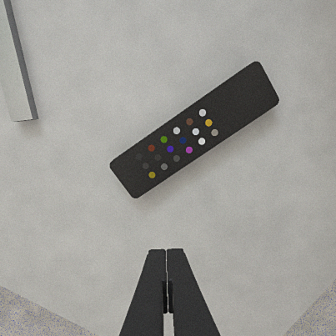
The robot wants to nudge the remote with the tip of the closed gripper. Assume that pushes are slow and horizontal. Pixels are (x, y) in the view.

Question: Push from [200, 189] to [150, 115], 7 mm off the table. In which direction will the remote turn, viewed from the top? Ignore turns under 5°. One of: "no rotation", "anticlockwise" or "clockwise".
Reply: clockwise
